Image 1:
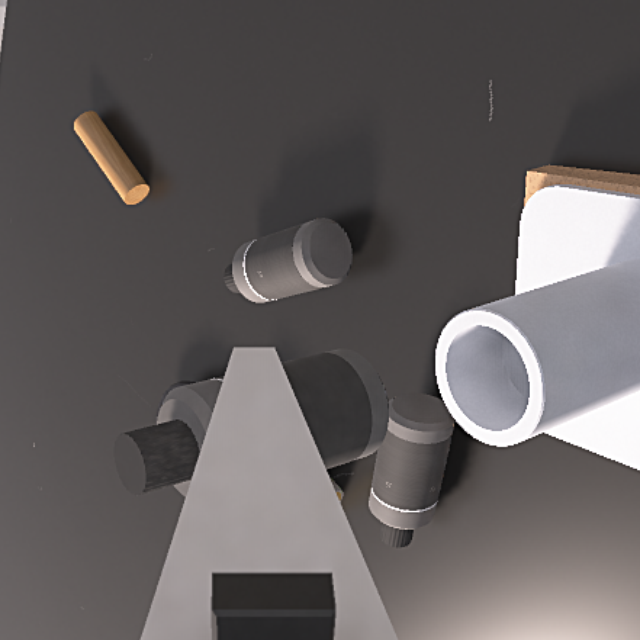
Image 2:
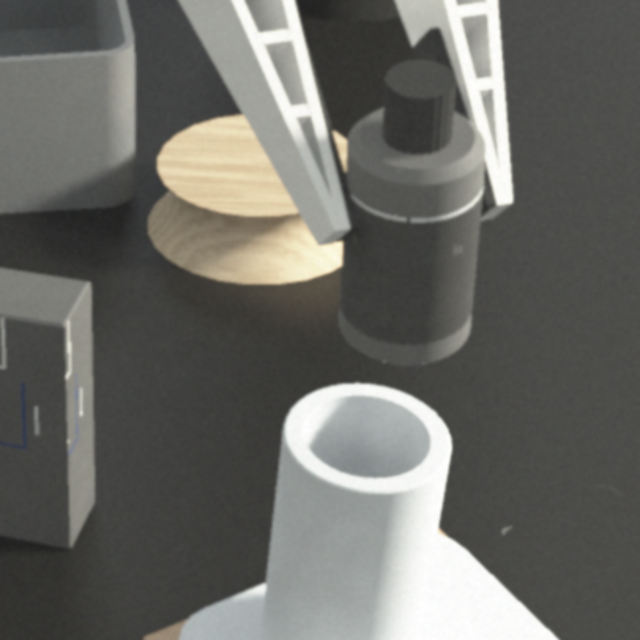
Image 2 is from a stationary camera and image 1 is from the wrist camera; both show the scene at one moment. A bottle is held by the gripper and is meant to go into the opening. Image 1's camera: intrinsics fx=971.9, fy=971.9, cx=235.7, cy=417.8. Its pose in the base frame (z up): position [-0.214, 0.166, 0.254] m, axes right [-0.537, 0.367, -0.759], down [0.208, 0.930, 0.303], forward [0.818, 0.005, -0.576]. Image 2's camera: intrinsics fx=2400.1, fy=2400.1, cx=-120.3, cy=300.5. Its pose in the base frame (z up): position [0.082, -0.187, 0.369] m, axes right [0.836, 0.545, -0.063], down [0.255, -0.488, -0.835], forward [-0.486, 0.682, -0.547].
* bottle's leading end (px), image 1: (356, 401)
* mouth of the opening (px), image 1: (485, 378)
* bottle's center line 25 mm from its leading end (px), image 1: (266, 426)
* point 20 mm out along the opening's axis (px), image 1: (423, 401)
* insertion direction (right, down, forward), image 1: [0.82, -0.27, 0.50]
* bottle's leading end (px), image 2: (403, 330)
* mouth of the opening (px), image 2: (366, 436)
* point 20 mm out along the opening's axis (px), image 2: (377, 358)
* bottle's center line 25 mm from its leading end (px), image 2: (410, 225)
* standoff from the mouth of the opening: 32.9 mm
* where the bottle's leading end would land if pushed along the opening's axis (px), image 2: (384, 460)
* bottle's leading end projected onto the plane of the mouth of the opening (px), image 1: (461, 364)
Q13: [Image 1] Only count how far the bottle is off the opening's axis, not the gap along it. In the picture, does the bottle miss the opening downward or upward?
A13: It misses upward in the picture.
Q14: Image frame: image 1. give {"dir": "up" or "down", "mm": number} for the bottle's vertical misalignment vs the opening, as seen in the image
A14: {"dir": "up", "mm": 5.1}
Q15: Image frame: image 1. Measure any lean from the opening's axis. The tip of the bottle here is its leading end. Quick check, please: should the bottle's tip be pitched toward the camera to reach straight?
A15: Yes
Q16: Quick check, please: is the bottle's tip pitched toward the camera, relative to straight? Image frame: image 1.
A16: No
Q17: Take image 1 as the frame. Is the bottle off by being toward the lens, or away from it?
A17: Away from the lens, 5.8 mm.
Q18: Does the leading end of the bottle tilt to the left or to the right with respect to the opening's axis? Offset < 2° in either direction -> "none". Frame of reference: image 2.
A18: right
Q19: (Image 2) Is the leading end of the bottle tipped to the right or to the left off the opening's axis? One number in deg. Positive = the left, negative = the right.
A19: -3
